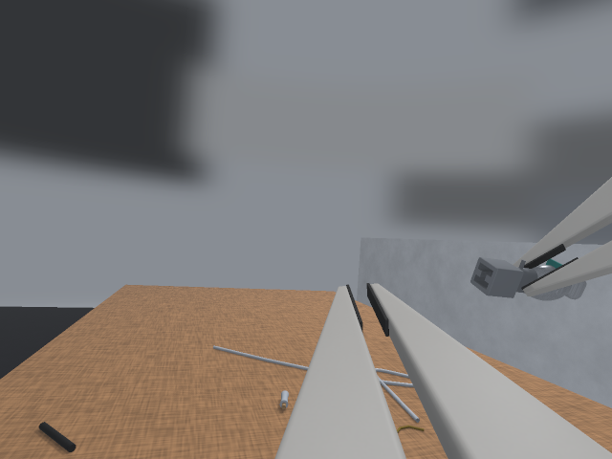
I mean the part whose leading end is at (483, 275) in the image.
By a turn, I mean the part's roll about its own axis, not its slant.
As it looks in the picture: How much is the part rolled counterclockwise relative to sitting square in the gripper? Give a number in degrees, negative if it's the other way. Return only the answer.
18
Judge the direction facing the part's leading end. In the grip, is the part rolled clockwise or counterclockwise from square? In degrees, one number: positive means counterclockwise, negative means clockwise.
18
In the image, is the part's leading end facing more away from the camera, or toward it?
toward
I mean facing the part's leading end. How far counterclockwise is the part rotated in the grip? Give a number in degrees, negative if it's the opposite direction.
18
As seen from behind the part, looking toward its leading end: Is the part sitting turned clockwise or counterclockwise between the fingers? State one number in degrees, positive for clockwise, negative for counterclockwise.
18
